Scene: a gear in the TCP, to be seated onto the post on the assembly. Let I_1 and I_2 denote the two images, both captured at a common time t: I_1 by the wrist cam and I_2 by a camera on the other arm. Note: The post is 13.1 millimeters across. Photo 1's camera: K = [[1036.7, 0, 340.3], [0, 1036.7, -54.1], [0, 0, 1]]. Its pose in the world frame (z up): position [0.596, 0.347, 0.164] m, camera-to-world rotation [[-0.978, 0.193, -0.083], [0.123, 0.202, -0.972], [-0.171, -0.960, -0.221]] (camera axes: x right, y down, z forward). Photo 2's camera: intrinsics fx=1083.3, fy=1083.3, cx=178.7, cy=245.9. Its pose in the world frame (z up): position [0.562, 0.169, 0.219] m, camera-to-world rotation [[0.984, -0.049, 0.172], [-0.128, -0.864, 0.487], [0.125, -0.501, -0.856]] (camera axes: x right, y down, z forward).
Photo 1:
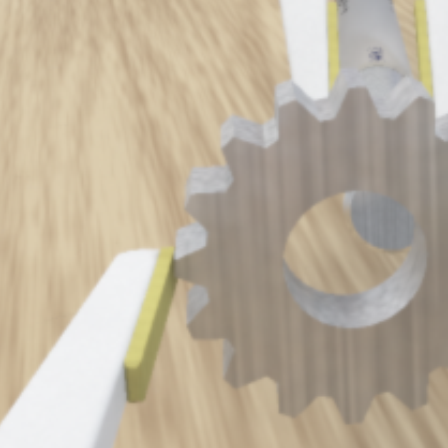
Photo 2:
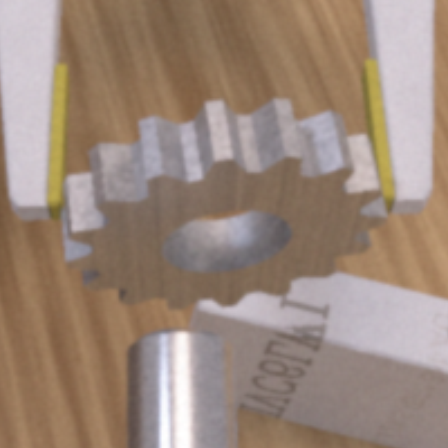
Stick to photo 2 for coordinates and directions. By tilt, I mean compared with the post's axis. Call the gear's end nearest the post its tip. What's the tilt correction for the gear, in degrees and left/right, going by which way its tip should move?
7° left

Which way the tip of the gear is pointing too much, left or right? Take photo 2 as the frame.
It points too much to the right.

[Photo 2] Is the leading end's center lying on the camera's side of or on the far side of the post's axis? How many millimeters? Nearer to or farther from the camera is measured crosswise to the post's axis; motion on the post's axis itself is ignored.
2.9 mm to the camera's side

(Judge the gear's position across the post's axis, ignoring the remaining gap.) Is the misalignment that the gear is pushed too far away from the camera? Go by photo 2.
No

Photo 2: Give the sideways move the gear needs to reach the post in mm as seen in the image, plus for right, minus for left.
-6.1 mm

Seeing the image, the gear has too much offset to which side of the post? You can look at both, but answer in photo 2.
The right

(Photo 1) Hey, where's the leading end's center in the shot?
[347, 230]

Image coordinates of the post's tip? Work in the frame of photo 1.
[392, 210]

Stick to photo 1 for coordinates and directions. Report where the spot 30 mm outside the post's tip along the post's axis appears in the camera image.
[408, 330]

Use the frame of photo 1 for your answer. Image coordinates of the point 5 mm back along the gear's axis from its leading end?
[352, 249]

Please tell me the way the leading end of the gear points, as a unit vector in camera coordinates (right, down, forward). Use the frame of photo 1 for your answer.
[-0.12, -0.16, 0.98]

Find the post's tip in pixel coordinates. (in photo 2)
[180, 345]

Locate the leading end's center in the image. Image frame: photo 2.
[227, 243]

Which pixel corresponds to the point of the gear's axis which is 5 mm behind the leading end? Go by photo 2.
[221, 208]

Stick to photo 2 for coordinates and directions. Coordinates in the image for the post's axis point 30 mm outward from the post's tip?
[176, 136]

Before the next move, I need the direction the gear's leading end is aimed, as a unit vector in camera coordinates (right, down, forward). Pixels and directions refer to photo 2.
[0.13, 0.88, -0.45]

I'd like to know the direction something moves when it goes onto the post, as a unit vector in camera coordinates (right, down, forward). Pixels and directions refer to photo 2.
[0.01, 0.89, -0.45]

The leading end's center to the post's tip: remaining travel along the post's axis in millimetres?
12.3 mm

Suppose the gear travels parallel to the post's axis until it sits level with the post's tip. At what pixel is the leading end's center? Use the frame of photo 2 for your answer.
[230, 335]

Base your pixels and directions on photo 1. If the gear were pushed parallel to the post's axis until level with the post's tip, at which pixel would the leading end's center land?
[345, 190]
